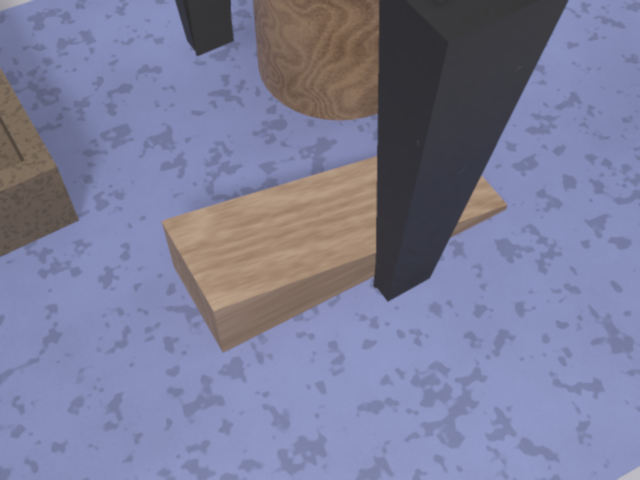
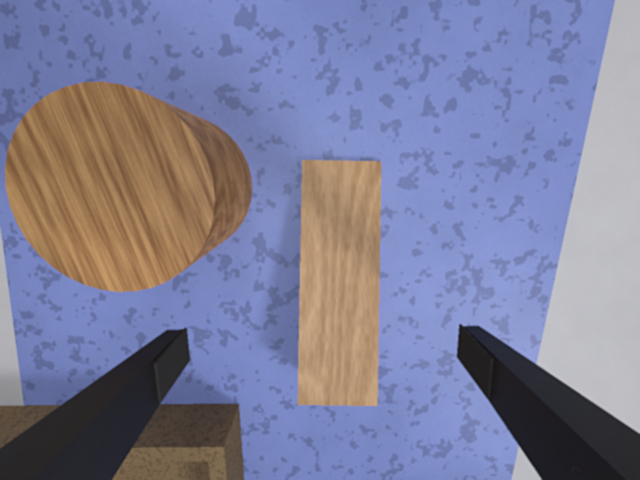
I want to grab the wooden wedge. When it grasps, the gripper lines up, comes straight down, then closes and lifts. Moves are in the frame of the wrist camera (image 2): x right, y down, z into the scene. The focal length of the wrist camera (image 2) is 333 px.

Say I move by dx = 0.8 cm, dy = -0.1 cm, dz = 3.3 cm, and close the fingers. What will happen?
It's held firmly, and lifts cleanly.

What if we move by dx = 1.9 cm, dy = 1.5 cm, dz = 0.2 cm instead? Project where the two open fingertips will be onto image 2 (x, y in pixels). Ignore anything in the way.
[238, 381] and [503, 377]

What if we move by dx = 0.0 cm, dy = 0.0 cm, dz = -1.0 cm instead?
[178, 352] and [468, 349]

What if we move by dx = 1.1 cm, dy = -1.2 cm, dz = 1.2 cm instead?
[225, 306] and [471, 303]

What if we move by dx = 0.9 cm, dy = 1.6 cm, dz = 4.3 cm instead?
[239, 348] and [440, 346]

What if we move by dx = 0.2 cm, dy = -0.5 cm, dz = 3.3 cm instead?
[219, 311] and [434, 309]
